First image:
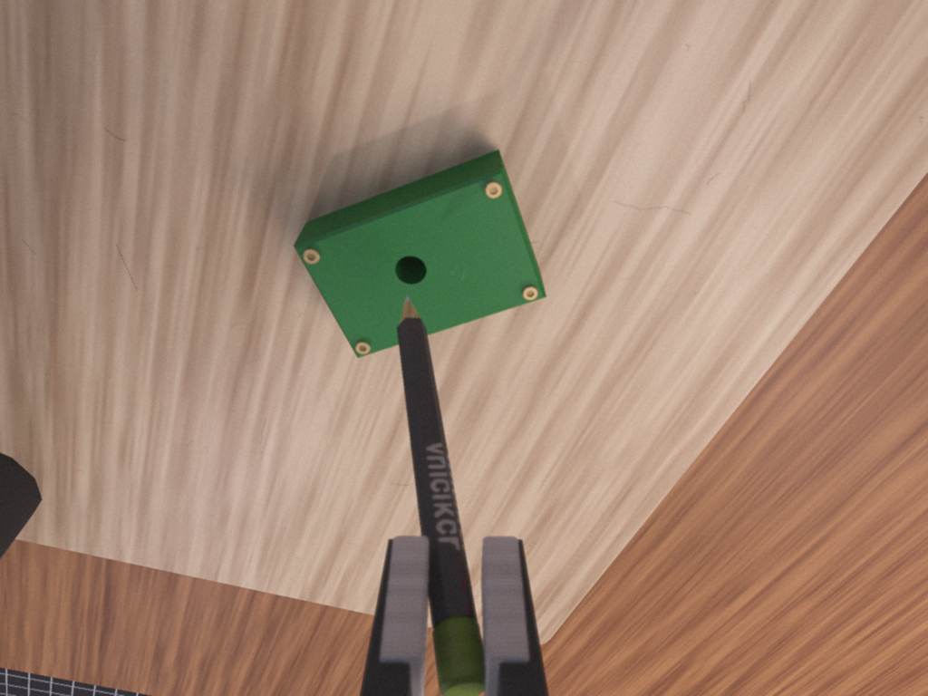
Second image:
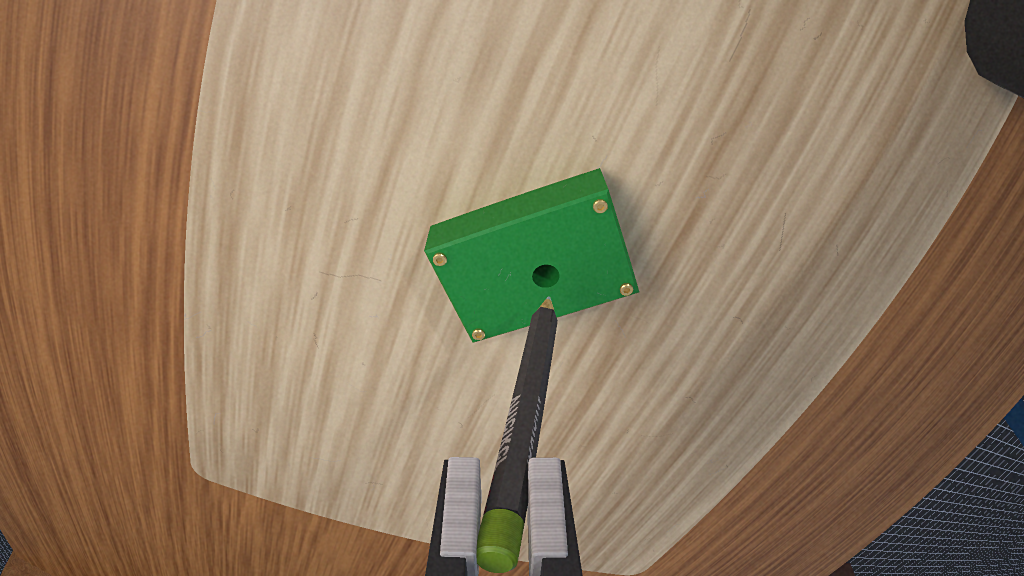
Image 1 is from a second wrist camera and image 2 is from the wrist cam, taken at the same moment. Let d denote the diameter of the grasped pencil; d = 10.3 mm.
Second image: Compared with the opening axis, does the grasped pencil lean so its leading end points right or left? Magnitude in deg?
8° right

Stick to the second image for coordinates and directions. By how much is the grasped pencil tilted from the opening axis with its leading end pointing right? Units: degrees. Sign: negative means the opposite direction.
8

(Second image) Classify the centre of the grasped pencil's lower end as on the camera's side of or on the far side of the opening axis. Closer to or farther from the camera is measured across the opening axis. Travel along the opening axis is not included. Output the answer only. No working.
camera's side

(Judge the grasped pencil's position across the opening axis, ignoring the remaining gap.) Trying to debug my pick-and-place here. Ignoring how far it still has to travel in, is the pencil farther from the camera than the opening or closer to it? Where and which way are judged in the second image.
Closer

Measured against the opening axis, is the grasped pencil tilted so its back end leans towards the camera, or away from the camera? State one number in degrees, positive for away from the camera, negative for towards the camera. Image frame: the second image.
-9

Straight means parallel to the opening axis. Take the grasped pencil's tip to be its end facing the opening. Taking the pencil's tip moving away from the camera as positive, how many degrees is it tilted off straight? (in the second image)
9°
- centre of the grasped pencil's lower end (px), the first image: [407, 297]
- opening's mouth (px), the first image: [410, 270]
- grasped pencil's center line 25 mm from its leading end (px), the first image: [413, 341]
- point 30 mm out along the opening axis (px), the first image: [405, 308]
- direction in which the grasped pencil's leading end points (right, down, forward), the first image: [-0.16, -0.65, 0.74]
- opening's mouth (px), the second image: [545, 276]
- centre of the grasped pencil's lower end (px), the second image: [548, 297]
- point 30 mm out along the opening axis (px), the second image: [549, 316]
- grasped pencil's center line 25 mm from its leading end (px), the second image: [543, 327]
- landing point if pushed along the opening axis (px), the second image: [546, 273]
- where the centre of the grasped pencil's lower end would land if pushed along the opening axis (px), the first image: [410, 273]

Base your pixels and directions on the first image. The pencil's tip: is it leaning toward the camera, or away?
toward

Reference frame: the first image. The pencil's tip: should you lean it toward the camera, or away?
away
